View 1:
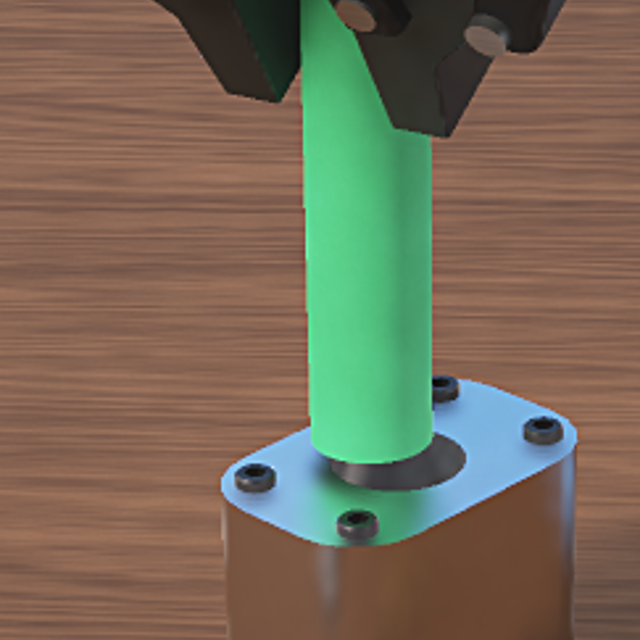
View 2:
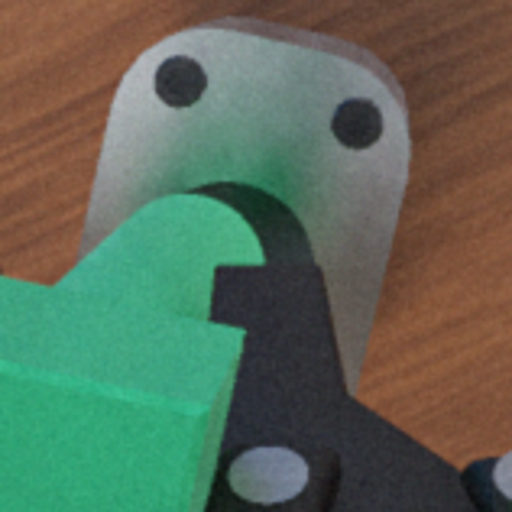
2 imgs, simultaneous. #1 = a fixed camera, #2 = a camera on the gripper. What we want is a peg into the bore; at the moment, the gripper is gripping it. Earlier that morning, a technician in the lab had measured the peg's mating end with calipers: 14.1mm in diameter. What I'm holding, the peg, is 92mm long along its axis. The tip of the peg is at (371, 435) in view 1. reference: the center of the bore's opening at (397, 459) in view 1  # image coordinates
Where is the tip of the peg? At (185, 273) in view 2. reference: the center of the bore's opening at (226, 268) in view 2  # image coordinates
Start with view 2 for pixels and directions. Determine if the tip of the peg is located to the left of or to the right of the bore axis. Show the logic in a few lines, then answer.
Leading end at (185, 273), bore at (226, 268)
Gap along the axis ≈ 2.2 mm
Pushed straight in, it lands at (188, 269)
Its miss has a component of 38.6 px to the left
Scale that way ≈ 11.09 px/mm
Offset = 38.6 / 11.09 = 3.5 mm
Answer: left

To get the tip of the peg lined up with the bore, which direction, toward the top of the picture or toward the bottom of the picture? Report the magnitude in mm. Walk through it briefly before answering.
Leading end at (185, 273), bore at (226, 268)
Gap along the axis ≈ 2.2 mm
Pushed straight in, it lands at (188, 269)
Its miss has a component of 0.5 px toward the bottom of the picture
Scale that way ≈ 11.02 px/mm
Offset = 0.5 / 11.02 = 0.0 mm
Answer: 0.0 mm

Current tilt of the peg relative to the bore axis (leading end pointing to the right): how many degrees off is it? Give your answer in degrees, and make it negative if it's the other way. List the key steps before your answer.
Leading end at (185, 273)
50 mm back along its center line: (107, 380)
If it were straight, that would be at (112, 386)
The difference has a component of 4.0 px to the left
At about 15.06 px/mm, that's 4.0 / 15.06 = 0.3 mm
Its tail end leans asin(0.3 / 50) = 0° that way
Answer: 0
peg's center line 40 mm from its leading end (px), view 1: (366, 109)
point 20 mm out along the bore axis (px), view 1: (396, 301)
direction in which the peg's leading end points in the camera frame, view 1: [0.04, 0.86, 0.50]
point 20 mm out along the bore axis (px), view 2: (207, 305)
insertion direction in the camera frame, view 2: [-0.01, -0.04, 1.00]
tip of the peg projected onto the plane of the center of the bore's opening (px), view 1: (371, 452)

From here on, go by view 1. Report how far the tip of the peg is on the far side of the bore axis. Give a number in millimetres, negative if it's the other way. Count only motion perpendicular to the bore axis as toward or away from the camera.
+1.7

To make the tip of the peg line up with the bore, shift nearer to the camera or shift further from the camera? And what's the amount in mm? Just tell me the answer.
nearer, 1.7 mm

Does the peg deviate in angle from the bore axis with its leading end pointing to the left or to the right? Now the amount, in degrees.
0 degrees
